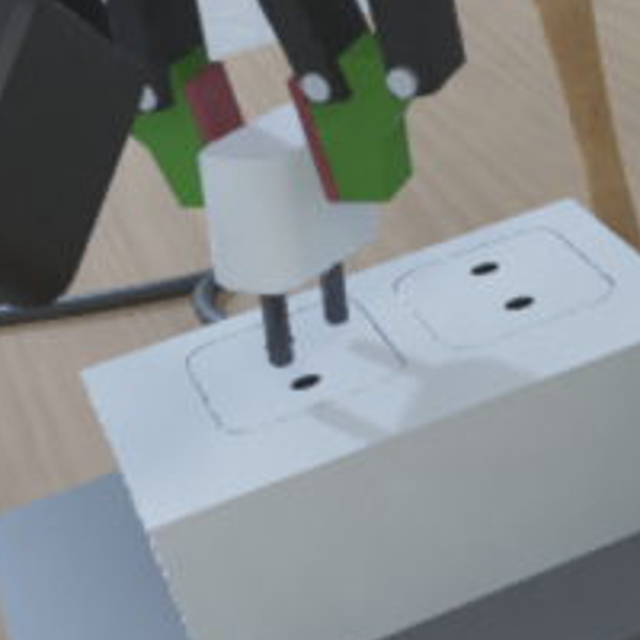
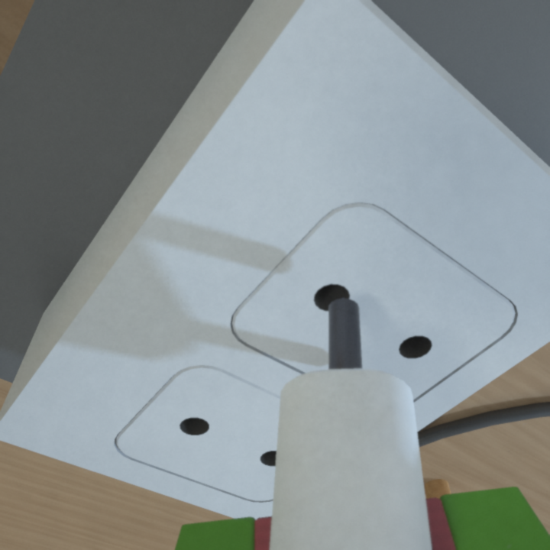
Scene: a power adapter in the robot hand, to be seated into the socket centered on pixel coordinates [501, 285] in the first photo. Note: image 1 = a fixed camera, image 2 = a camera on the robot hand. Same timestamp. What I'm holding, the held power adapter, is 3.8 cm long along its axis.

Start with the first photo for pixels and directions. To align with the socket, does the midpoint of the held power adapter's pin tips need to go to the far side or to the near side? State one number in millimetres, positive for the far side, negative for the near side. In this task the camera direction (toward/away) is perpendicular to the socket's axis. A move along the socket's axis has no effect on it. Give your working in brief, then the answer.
The first photo: leading end at (310, 342), socket at (501, 285)
The second photo: leading end at (347, 344), socket at (235, 443)
Let g be the gap along the axis, d the offset away from the first photo's camera, and s the offset to the right in the first photo
s ≈ -34.7 mm
In the first photo it looks -1.0 mm out along the axis: 0.91 g + 0.41 d + 0.02 s = -1.0
In the second photo it looks 17.3 mm across the axis (right is positive): 0.71 d - 0.7 s = 17.3
Solving: g = 4.1 mm, d = -9.8 mm
Answer: 9.8
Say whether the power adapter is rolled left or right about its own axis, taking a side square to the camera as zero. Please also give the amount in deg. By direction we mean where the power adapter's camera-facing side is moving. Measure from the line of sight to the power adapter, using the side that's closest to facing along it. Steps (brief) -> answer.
Across its leading end, its midline runs from (299, 341) to (321, 343)
Square to the camera, that would run from (297, 343) to (322, 341)
So it's rolled about 32° left
Answer: left, 32 degrees
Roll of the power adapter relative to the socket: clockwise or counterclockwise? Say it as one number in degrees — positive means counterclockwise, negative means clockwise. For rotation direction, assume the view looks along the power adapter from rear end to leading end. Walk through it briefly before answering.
Across its leading end, its midline runs from (299, 341) to (321, 343)
Matched to the socket, that would run from (298, 344) to (322, 340)
So it's rolled about 43° clockwise
Answer: -43
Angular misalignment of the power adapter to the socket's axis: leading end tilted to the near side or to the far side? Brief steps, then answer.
If it were straight, the power adapter would be seen about 66° from end-on
It's seen about 68° from end-on
Its rear end leans 68 - 66 = 2° to the far side, so its leading end points to the near side
Answer: near side
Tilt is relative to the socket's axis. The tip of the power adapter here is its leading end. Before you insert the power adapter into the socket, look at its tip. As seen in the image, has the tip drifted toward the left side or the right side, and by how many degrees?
The left side, 11 degrees
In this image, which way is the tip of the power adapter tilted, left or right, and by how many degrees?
Left, 11 degrees
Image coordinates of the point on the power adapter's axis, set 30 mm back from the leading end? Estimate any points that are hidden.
(289, 175)
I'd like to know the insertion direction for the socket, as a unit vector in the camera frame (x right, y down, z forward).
[0.17, 0.84, 0.51]
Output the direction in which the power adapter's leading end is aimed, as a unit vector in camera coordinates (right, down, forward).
[0.01, 0.90, 0.45]
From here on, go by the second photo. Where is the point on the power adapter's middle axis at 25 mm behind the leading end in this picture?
(352, 508)
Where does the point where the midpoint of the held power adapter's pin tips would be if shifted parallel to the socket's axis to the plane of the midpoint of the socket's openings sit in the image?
(343, 326)
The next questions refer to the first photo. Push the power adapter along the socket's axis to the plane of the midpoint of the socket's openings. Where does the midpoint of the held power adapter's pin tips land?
(317, 362)
